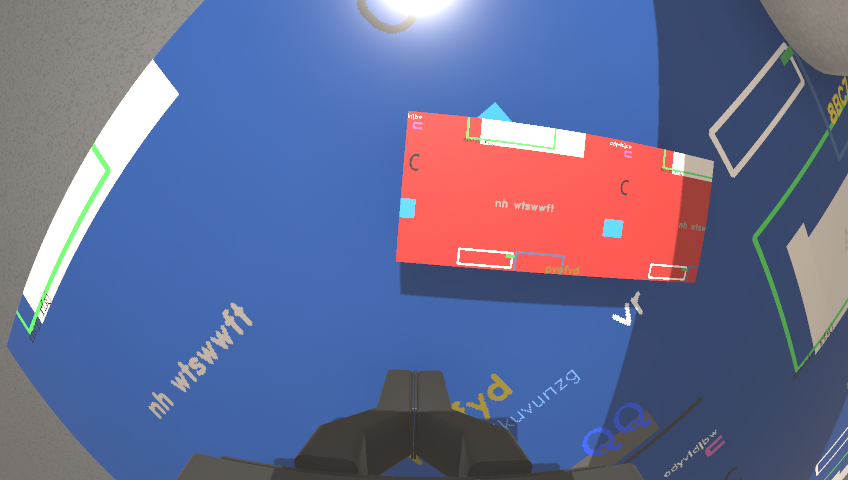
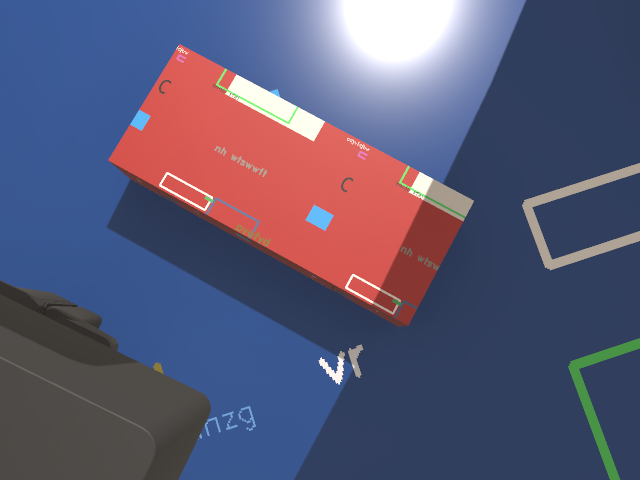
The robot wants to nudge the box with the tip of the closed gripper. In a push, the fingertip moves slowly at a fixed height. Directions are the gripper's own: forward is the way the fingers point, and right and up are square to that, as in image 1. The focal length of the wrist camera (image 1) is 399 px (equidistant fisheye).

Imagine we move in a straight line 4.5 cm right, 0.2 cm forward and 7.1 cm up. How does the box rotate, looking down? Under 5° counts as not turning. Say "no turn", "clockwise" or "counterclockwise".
no turn
